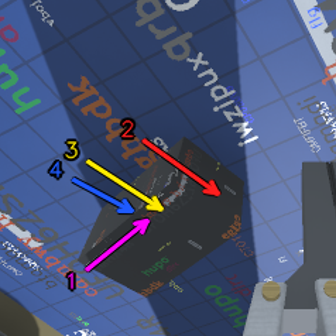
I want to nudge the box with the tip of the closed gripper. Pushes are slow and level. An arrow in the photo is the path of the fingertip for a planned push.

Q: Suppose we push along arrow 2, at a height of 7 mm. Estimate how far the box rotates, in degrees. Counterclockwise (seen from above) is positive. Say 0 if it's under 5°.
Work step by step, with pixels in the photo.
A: The push goes from (144, 140) to (217, 193).
In the photo, it goes mostly right.
The center of mass is at (164, 219). Projected to the push's height, it's at (169, 203).
The push's line passes above the center of mass.
Pushing right, above the center of mass, turns it clockwise.
Answer: -49
